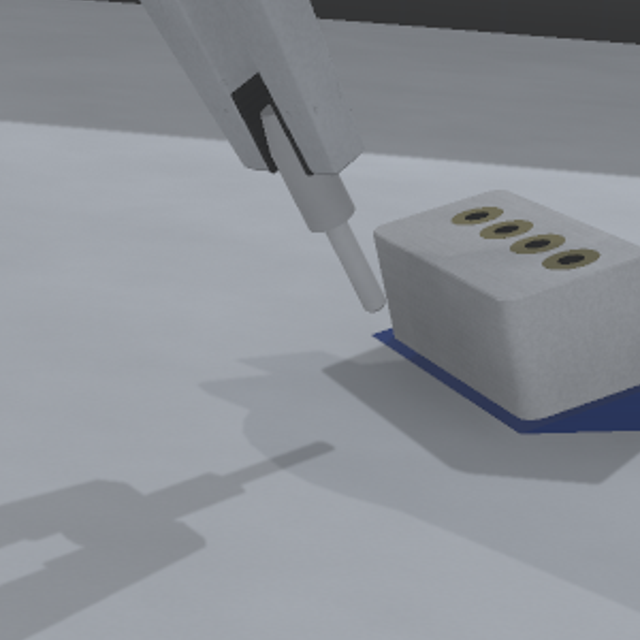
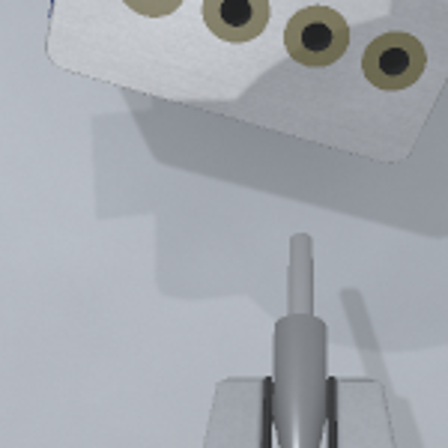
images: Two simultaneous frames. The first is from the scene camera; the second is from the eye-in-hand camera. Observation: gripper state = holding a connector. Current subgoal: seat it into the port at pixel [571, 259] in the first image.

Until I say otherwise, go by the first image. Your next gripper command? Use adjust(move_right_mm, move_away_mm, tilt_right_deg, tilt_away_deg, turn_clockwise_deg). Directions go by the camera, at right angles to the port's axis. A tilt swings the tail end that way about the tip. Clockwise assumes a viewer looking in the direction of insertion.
adjust(33.2, 10.4, 13, 9, 0)
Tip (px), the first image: (376, 307)
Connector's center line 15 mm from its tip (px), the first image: (339, 233)
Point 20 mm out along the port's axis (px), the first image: (549, 147)
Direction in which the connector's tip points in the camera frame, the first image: [0.43, 0.84, 0.33]
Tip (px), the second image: (301, 237)
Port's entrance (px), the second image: (394, 61)
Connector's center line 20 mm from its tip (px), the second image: (300, 338)
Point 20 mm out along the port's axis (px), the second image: (411, 128)
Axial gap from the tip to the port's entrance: 1.6 mm
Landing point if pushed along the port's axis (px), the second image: (300, 232)
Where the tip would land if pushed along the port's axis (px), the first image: (378, 316)
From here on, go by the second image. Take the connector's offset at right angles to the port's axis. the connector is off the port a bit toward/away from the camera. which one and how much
away, 29.4 mm
